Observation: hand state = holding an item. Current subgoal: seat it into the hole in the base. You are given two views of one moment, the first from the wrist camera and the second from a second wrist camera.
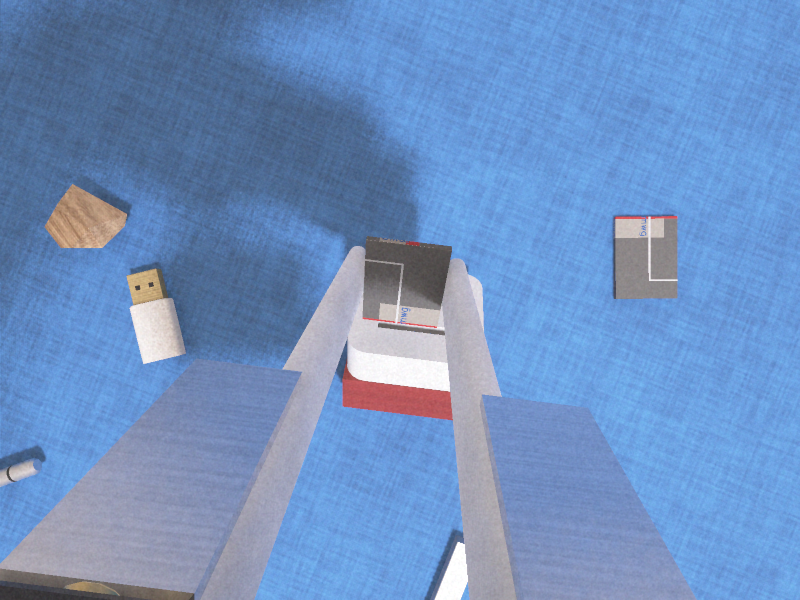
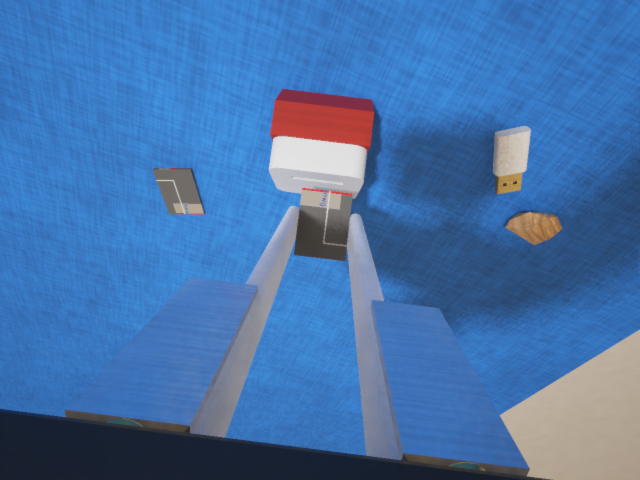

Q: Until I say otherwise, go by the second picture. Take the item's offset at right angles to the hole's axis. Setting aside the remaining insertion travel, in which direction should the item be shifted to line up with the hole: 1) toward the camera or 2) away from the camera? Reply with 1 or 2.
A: 2
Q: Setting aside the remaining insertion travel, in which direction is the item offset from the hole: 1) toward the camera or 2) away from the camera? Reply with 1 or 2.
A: 1
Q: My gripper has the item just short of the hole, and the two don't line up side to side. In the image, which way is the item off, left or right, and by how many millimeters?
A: Right, 5.3 mm
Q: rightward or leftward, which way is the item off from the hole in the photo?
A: rightward
